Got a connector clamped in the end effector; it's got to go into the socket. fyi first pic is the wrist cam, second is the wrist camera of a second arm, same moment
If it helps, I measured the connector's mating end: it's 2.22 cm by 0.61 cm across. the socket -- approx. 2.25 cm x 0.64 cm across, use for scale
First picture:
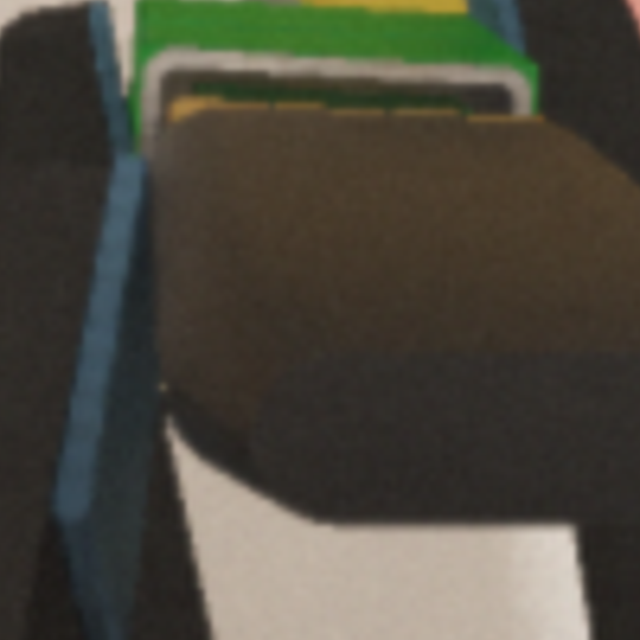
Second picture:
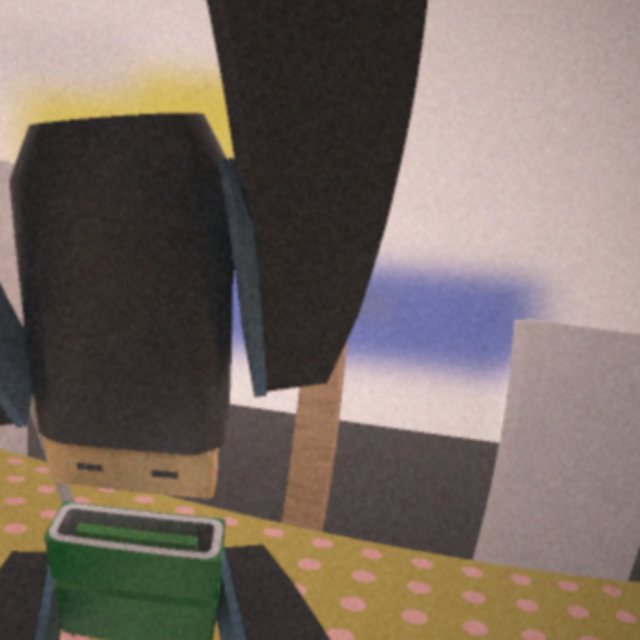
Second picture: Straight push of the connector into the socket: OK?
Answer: Yes. It's lined up and straight, so guide it straight in.
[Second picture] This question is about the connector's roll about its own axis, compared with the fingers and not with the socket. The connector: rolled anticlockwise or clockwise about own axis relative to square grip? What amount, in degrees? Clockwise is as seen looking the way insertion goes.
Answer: 7 deg clockwise
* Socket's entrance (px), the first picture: (337, 125)
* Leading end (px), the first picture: (357, 158)
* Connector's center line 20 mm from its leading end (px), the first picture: (412, 250)
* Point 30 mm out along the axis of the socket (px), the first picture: (415, 254)
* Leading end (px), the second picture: (133, 478)
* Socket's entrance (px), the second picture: (135, 530)
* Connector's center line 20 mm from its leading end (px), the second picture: (125, 338)
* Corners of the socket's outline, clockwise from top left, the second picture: (69, 507), (215, 523), (210, 553), (54, 534)
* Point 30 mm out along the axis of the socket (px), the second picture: (125, 332)
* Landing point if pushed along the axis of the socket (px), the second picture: (135, 530)
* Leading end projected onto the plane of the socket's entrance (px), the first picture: (337, 125)
